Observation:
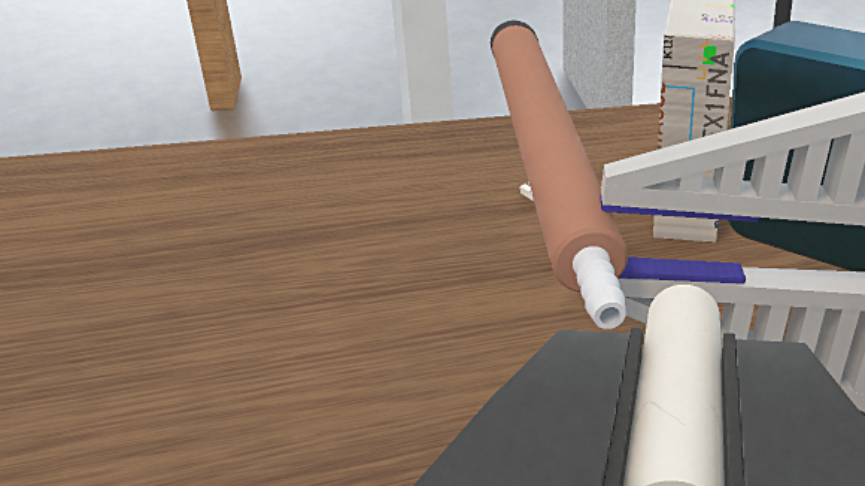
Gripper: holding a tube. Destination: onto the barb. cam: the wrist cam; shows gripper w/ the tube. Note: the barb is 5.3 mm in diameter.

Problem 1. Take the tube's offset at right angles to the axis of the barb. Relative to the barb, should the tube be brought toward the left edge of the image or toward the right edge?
It should be brought toward the left edge.
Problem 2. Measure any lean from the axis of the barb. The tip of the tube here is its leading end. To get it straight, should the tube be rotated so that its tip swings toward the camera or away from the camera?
Toward the camera
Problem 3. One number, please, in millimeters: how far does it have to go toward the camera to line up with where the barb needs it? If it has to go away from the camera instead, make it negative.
+3 mm
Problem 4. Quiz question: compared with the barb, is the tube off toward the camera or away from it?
Away from it
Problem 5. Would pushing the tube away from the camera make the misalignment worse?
Yes
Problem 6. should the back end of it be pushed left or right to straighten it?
right
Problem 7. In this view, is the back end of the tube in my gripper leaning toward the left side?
Yes
